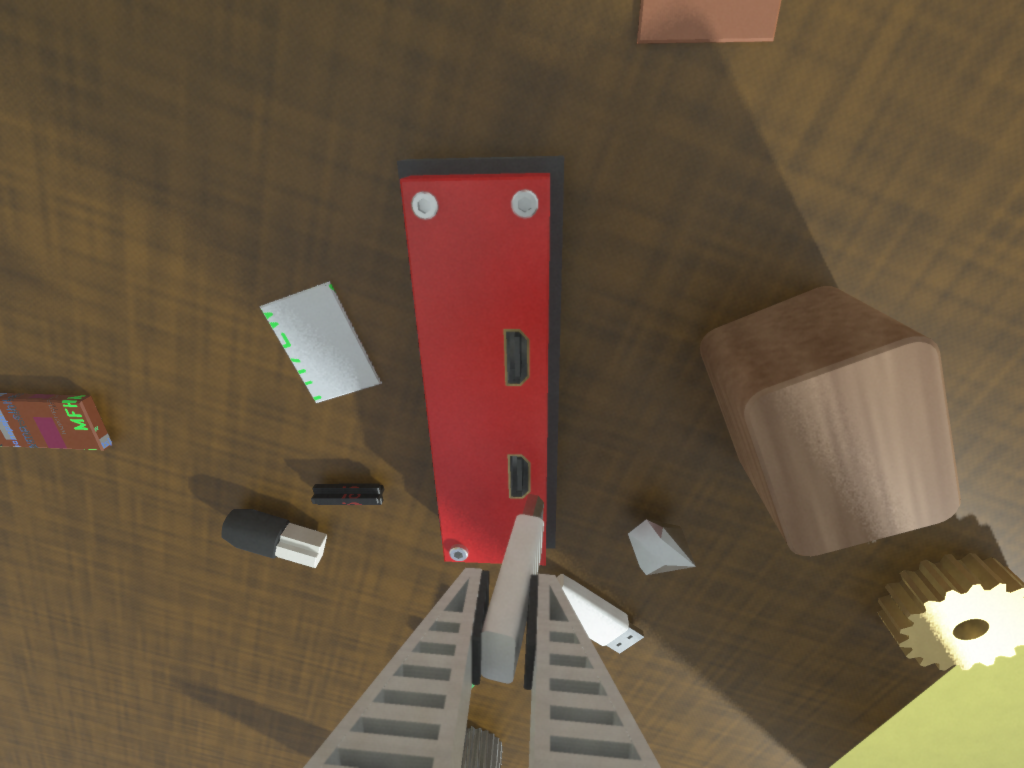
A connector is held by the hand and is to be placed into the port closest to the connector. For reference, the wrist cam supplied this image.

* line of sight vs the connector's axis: 43.3°
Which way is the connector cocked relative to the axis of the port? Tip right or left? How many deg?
right, 8.6°
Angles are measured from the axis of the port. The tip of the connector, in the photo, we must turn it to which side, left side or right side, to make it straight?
left
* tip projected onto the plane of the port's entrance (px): [536, 490]
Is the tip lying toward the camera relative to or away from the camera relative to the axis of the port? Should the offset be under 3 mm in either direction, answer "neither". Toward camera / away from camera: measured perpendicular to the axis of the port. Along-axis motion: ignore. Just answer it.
away
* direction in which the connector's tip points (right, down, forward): [0.22, -0.45, 0.86]
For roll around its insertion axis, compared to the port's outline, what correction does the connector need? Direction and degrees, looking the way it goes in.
Counterclockwise 3.6°
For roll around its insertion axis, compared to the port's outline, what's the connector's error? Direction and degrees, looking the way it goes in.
Clockwise 3.6°
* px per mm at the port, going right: 3.4
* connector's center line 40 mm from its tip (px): [500, 644]
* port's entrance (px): [519, 476]
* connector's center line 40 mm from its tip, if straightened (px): [529, 647]
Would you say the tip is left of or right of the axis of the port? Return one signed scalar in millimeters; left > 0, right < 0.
-5.2
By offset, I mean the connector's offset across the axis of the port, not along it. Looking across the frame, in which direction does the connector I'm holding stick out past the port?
To the right.
